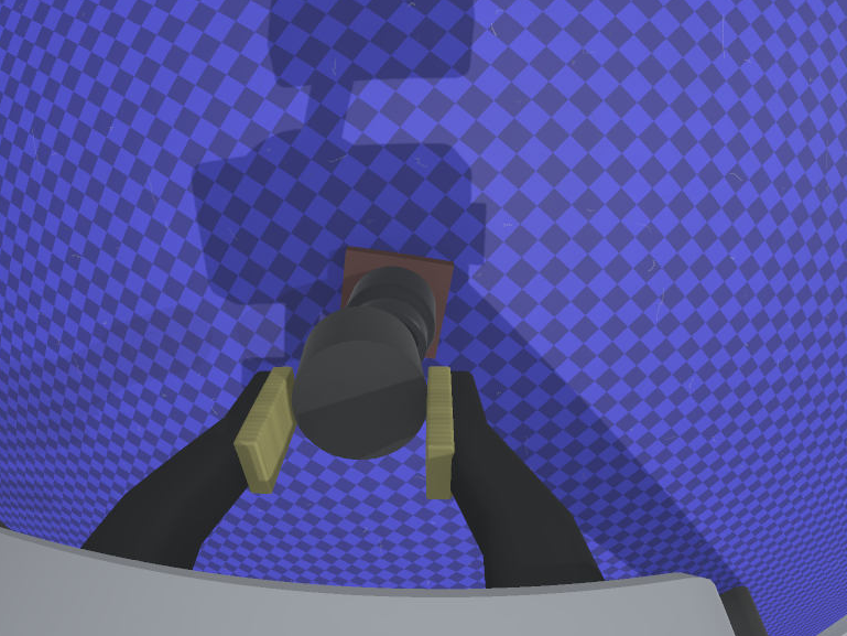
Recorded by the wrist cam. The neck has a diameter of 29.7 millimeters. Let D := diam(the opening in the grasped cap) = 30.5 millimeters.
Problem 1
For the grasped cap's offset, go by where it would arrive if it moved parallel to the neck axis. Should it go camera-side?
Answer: No.
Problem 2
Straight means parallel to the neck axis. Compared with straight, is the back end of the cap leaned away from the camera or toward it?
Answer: Toward the camera
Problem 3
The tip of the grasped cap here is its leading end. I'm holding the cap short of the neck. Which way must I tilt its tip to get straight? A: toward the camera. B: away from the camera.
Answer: A
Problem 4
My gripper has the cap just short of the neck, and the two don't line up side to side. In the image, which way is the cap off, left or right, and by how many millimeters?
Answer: Left, 6.3 mm
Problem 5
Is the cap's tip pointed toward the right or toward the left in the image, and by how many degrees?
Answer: Toward the left, 7°
